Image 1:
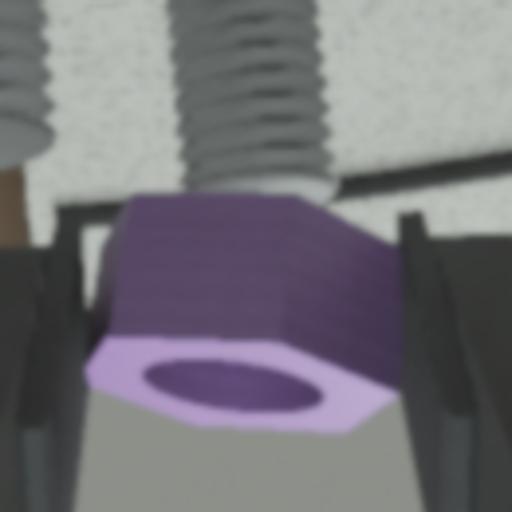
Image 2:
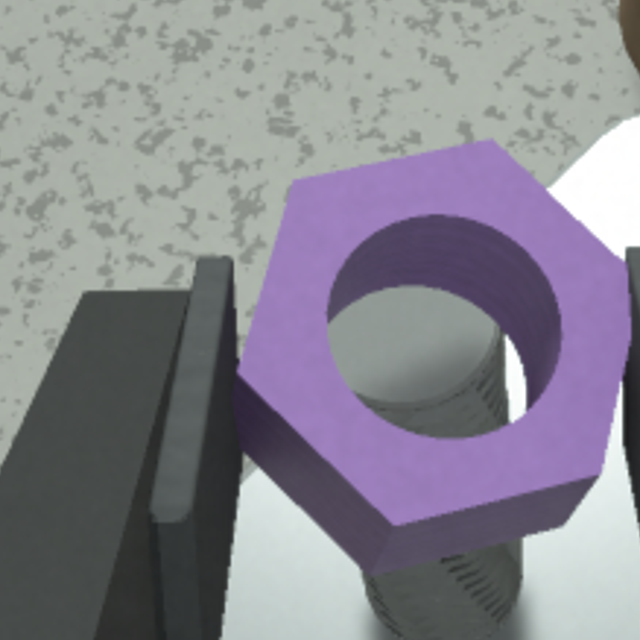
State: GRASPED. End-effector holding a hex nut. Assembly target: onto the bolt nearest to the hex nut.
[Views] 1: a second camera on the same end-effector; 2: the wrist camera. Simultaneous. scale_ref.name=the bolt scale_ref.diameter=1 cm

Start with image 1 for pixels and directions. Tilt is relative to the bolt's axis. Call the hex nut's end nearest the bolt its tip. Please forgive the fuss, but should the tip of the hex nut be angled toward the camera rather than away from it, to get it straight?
Yes

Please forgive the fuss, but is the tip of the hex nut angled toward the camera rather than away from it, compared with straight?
No

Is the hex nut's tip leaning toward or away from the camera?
It's leaning away from the camera.

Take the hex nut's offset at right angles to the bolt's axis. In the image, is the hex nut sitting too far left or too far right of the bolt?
Left

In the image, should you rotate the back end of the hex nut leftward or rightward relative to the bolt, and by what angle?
Rightward, 12°

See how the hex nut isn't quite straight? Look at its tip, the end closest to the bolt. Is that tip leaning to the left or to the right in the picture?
Right

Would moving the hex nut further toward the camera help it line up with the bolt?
No

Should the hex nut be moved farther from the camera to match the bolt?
Yes

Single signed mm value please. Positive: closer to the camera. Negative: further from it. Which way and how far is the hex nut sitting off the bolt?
6.0
